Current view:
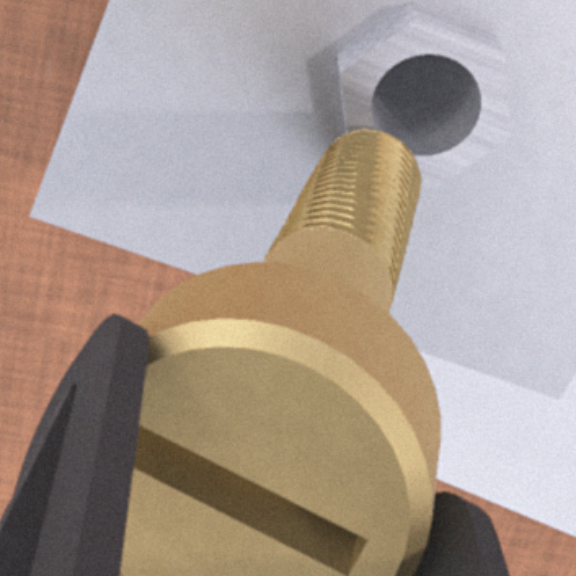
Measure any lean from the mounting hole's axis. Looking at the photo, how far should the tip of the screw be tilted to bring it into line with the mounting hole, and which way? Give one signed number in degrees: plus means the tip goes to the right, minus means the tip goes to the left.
-10°

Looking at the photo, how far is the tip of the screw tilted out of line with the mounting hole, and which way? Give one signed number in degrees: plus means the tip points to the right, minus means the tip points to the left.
10°

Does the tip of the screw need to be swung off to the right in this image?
No.

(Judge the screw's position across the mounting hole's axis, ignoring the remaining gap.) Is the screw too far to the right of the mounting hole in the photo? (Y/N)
N

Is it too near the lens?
No

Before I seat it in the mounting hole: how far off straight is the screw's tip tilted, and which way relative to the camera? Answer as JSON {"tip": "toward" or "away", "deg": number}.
{"tip": "away", "deg": 11}
